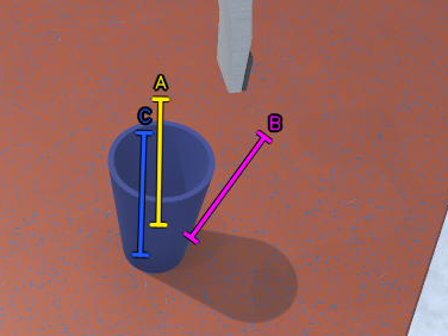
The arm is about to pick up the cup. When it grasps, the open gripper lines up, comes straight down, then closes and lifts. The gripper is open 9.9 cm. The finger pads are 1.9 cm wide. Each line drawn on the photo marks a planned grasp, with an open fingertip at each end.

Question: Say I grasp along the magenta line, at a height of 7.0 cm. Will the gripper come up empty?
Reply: Yes.
